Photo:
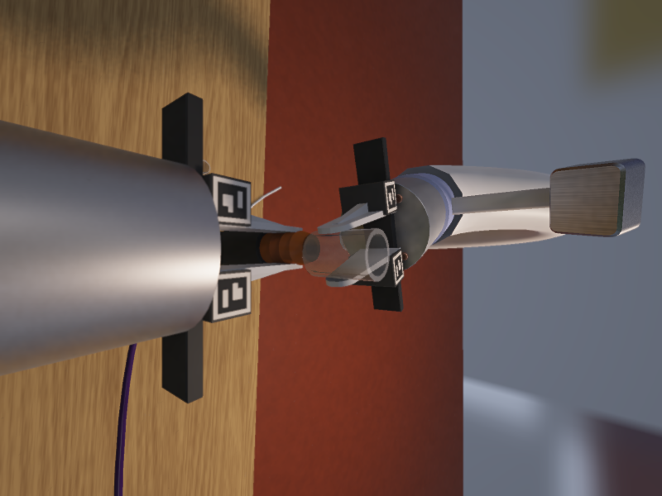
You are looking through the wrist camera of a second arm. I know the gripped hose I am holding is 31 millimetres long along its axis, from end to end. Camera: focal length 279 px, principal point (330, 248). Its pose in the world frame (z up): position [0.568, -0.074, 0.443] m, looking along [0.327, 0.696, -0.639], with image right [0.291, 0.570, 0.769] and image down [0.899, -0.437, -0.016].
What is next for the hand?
Move the gripped hose 2.6 mm up in the image and 0.5 mm toward the camera. Then push it straight on.

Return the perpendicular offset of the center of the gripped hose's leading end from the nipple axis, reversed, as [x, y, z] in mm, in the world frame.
[-2.6, 0.7, 0.1]

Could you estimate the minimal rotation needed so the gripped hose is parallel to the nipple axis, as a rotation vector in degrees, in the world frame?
[0, 0, 0]

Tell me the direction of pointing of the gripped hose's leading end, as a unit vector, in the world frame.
[-0.04, -0.05, -1.00]

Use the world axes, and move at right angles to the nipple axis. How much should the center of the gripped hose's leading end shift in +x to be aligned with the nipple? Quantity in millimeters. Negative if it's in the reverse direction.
-2.6
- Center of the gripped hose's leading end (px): (317, 253)
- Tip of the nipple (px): (311, 247)
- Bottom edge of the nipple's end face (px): (311, 261)
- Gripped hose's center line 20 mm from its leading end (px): (354, 254)
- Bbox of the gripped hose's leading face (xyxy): [302, 231, 330, 276]
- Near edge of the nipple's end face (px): (302, 247)
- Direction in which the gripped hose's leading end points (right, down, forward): [-0.81, 0.00, 0.59]
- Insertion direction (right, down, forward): [-0.81, 0.00, 0.59]
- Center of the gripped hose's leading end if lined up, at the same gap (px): (316, 247)
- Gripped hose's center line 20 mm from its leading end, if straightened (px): (354, 254)
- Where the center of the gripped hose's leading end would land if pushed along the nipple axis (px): (312, 253)
